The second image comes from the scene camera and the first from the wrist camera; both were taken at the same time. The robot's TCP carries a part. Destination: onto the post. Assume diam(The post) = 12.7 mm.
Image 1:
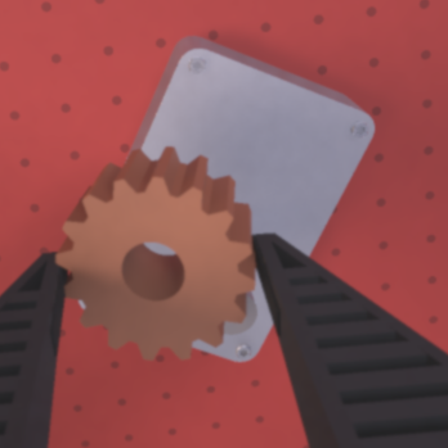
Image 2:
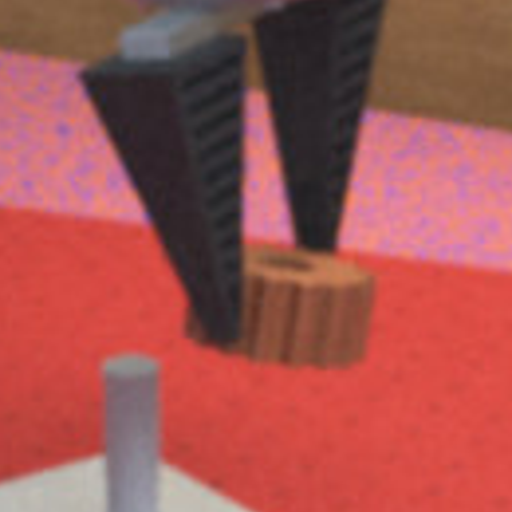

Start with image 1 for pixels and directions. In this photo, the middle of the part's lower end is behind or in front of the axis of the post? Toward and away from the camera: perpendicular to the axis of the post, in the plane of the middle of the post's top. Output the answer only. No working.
in front
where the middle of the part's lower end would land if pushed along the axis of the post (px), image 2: (272, 363)
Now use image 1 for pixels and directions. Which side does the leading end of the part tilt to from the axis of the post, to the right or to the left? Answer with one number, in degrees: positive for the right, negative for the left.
10
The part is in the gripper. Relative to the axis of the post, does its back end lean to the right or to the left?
left
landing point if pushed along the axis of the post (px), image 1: (164, 220)
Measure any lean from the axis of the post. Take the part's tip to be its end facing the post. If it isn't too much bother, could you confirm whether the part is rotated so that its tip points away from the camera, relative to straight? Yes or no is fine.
Yes
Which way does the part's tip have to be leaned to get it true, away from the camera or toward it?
Toward
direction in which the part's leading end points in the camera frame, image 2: [-0.12, 0.96, 0.26]
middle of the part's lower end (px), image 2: (273, 345)
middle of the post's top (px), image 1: (232, 313)
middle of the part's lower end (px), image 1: (165, 229)
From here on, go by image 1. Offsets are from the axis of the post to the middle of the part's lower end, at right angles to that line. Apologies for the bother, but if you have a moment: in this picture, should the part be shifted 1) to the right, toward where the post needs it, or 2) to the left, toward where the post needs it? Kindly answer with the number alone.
1
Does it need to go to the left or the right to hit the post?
right
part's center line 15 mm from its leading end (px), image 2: (283, 281)
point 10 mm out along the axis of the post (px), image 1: (239, 340)
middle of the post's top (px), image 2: (131, 365)
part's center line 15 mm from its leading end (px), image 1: (155, 261)
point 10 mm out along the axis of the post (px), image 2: (130, 324)
